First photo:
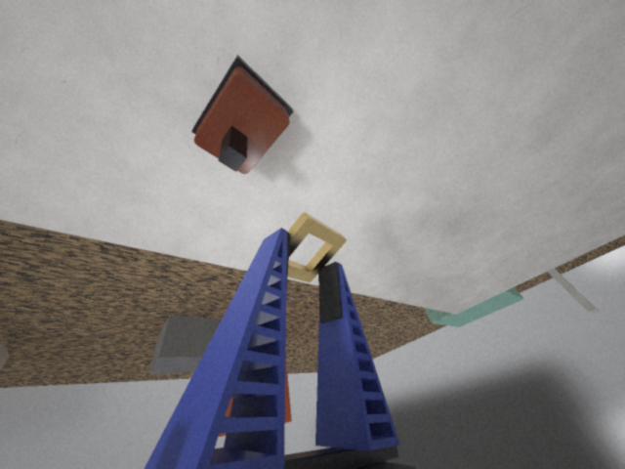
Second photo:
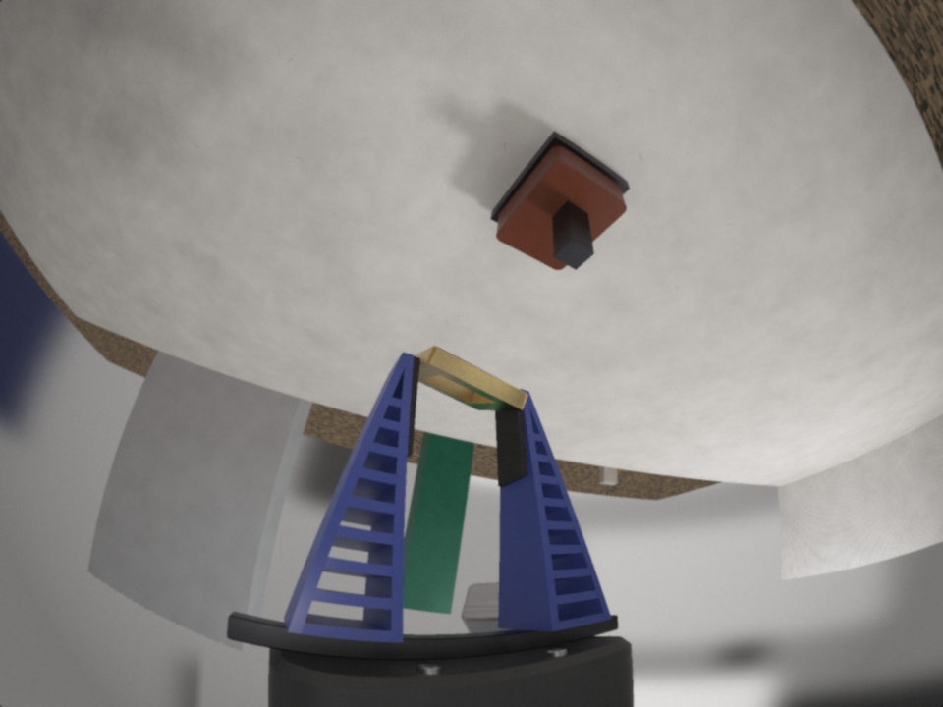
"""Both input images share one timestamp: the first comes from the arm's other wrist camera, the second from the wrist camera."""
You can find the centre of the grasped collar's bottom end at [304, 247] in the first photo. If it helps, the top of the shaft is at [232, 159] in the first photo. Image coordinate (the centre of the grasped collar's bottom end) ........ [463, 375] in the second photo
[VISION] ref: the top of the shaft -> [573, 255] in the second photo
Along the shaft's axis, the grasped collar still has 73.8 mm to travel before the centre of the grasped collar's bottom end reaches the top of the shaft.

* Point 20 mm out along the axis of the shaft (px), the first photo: [230, 175]
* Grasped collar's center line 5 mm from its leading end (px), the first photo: [308, 253]
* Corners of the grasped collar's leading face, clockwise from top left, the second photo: [406, 359], [434, 344], [530, 394], [483, 397]
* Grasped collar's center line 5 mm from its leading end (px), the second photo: [457, 388]
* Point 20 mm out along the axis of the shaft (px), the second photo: [576, 285]
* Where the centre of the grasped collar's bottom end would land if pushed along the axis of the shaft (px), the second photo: [485, 238]
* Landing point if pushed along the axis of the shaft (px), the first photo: [290, 175]
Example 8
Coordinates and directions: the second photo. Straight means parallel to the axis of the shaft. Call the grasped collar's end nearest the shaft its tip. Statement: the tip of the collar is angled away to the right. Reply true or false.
true
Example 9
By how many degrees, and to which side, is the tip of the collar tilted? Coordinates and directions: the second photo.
15.4° to the right
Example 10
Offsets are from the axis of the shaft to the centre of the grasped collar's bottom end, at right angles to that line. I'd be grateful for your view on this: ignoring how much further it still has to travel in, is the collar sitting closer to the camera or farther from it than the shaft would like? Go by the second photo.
closer
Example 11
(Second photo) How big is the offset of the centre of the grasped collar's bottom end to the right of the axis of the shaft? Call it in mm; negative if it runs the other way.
-43
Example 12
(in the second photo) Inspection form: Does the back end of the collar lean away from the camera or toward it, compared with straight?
The back end leans 11.2° away from the camera.
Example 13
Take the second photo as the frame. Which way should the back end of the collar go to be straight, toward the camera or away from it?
Toward the camera, by 11.2°.
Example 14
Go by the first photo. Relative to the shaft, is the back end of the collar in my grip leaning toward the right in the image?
Yes
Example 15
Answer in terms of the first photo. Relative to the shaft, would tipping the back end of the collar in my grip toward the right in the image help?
No
